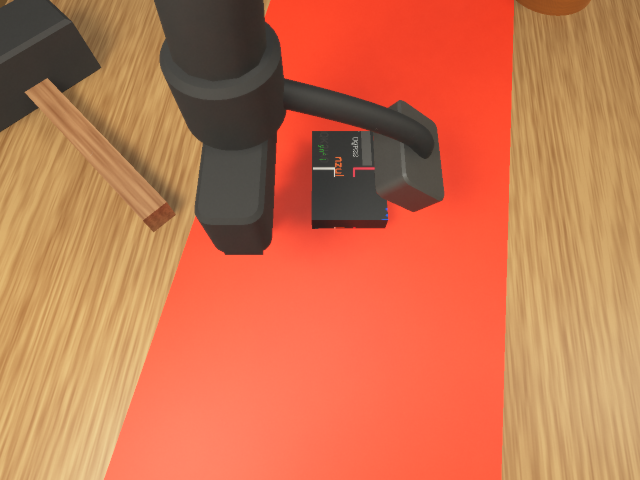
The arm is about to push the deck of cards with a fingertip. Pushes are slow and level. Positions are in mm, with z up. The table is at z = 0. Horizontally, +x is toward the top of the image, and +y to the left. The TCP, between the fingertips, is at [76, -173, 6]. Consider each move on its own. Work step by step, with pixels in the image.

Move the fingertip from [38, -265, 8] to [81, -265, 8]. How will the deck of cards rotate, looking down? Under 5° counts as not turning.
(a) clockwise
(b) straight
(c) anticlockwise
Center of mass: [347, 178]
Path: [386, 260] to [383, 208]
Looking along the push, its line passes 27 mm right of the center of mass.
Pushing on the right turns it counterclockwise.
Answer: c

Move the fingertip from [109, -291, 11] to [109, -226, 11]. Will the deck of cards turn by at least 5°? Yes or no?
Center of mass: [347, 178]
Path: [414, 176] to [333, 176]
The line of the push goes through the center of mass.
That leaves almost no lever to turn it.
Answer: No

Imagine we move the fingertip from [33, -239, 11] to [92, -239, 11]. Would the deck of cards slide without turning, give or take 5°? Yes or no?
Center of mass: [347, 178]
Path: [352, 265] to [349, 194]
Looking along the push, its line passes 1 mm right of the center of mass.
That leaves almost no lever to turn it.
Answer: Yes
